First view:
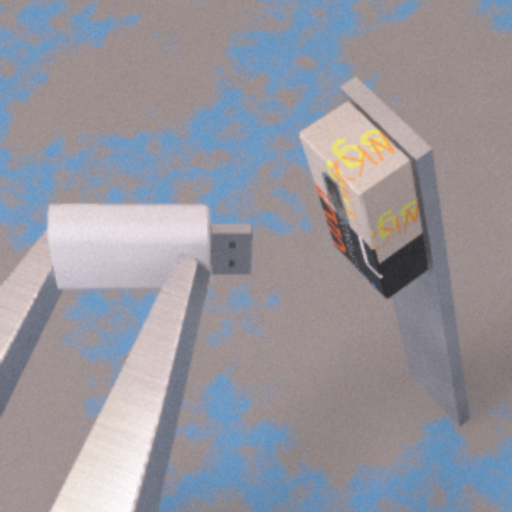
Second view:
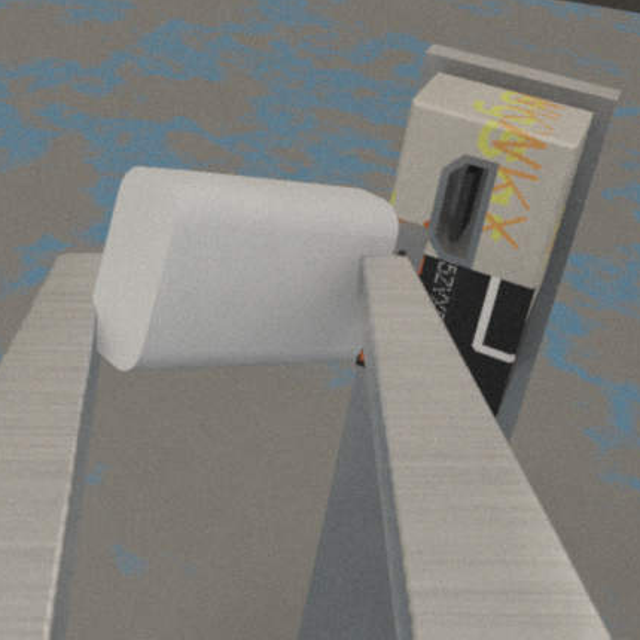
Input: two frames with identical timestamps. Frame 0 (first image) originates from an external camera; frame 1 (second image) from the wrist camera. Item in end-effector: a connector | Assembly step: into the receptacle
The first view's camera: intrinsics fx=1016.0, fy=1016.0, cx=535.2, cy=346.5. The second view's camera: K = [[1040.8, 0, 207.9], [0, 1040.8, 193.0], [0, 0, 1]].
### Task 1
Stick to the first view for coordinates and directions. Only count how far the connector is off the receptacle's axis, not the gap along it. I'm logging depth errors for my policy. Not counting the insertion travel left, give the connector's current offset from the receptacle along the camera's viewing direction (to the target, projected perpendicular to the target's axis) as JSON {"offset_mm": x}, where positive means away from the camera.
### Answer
{"offset_mm": 1}
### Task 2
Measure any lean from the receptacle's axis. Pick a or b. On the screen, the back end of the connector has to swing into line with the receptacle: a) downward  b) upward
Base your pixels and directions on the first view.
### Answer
a
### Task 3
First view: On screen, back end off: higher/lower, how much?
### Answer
Higher, 34°
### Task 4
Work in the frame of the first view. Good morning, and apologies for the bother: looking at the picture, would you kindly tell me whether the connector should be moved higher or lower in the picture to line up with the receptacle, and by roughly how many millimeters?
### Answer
Lower, by 1 mm
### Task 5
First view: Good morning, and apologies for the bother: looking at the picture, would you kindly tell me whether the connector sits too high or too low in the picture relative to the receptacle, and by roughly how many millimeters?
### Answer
Too high, by 1 mm
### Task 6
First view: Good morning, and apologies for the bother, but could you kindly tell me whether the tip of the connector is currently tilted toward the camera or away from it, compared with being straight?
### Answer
Toward
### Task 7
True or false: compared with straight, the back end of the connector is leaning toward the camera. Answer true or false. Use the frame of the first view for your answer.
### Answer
false
